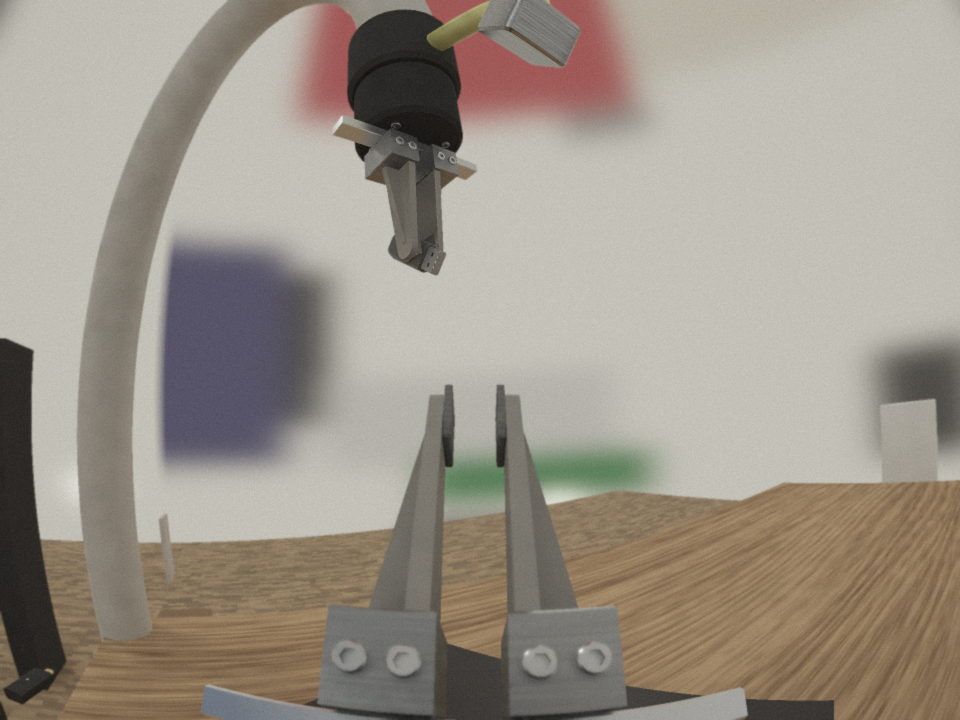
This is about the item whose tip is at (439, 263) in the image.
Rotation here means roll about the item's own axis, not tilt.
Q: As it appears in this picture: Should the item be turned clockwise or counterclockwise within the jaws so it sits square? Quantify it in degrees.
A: counterclockwise, 6°
